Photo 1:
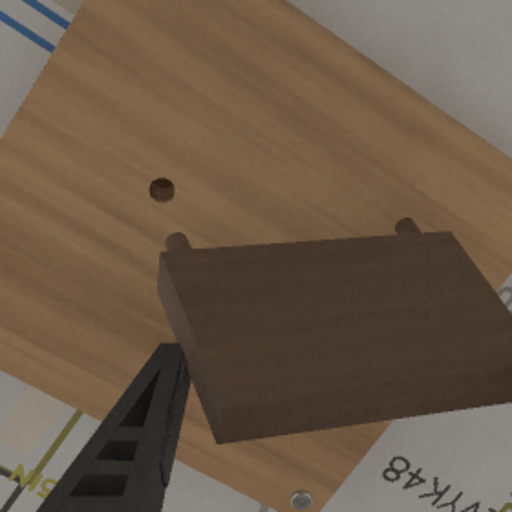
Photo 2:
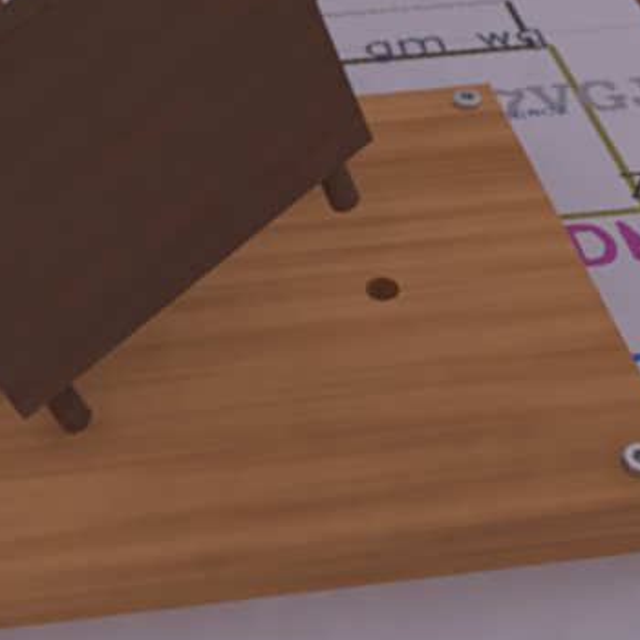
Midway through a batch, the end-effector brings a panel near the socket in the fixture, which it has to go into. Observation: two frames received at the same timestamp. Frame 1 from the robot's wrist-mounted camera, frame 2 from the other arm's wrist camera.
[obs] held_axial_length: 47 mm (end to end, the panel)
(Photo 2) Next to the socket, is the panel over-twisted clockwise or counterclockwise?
counterclockwise

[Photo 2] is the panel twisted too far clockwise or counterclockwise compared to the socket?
counterclockwise

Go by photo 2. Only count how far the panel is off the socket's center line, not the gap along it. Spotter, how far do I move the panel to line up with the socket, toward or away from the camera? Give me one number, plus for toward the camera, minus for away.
-8.6 mm

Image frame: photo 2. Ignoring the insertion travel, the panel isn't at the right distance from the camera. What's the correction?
Move it farther from the camera.

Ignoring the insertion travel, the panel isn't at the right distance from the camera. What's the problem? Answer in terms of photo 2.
It's too close to the camera.

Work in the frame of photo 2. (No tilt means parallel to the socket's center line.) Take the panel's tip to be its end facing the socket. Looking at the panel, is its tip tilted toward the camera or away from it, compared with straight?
toward

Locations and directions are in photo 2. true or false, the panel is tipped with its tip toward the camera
true

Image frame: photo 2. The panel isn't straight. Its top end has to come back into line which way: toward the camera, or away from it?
toward

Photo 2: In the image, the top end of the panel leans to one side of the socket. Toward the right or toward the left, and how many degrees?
Toward the left, 21°

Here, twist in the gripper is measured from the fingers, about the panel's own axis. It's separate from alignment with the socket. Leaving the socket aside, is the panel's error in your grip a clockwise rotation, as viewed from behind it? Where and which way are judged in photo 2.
Yes

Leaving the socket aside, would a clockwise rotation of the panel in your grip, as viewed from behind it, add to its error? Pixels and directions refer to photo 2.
Yes

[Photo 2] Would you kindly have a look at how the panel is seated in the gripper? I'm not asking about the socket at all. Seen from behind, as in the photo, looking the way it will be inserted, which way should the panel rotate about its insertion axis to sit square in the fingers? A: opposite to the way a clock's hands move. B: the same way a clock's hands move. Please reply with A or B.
A
